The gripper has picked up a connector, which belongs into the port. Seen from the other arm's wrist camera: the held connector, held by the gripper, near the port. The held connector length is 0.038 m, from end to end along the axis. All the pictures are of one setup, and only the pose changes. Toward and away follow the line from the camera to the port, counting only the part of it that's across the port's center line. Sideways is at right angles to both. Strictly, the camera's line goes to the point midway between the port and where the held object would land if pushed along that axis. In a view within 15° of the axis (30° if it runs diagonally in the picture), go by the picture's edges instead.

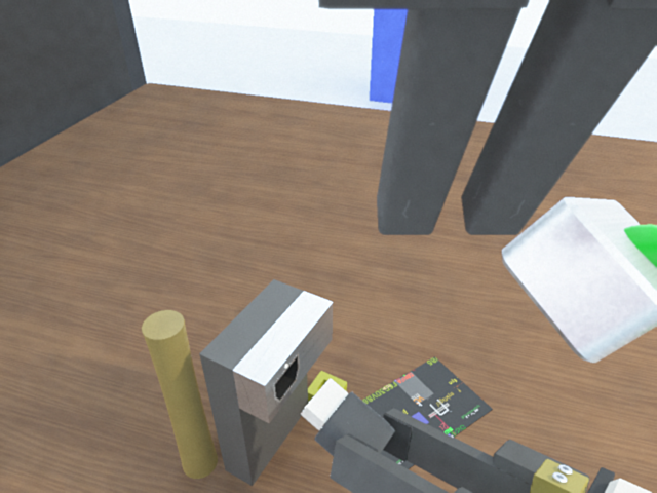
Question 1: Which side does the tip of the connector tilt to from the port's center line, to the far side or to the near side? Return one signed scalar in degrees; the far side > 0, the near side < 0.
-15

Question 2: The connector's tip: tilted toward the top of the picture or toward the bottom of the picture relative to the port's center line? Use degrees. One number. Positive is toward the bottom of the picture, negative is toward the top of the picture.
-15

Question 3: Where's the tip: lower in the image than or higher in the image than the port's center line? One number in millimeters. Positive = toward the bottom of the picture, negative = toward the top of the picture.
2.4

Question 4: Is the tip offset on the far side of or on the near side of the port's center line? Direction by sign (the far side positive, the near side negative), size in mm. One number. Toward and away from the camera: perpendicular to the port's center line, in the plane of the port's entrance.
2.8
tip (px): (314, 398)

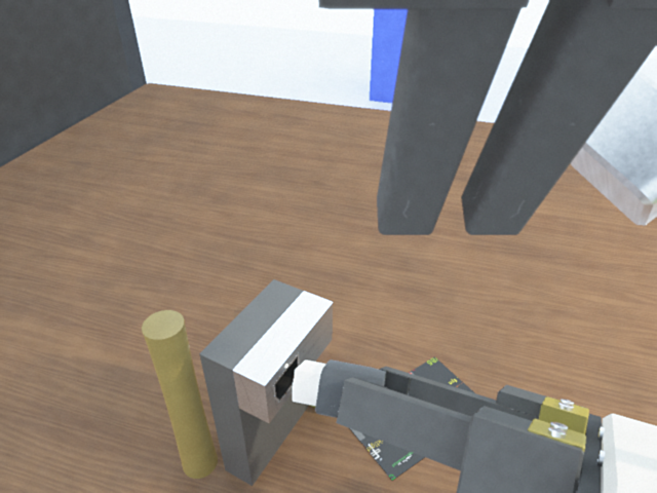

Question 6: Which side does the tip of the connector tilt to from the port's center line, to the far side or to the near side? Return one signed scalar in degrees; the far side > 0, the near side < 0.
-9

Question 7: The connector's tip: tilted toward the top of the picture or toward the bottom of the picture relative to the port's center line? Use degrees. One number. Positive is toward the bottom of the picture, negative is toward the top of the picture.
13

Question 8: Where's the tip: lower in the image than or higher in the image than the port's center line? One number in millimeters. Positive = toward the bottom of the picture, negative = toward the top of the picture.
-1.8

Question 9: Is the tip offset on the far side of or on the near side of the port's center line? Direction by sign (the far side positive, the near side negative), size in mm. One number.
-14.1
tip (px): (298, 380)
